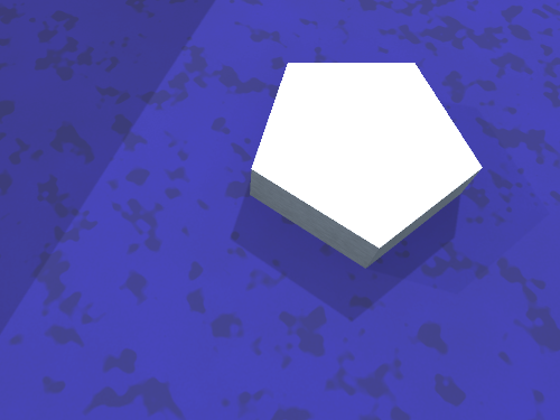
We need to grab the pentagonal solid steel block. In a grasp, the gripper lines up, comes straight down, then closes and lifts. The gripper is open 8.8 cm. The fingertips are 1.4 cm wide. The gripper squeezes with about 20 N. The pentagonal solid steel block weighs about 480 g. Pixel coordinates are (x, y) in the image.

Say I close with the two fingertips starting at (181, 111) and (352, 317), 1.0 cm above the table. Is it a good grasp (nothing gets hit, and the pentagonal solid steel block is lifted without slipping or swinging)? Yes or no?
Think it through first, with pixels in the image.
Way in: clear.
The fingers overlap it by 0.8 cm from their tips.
They meet a corner or a slope.
That's too steep for friction to hold.
Answer: No
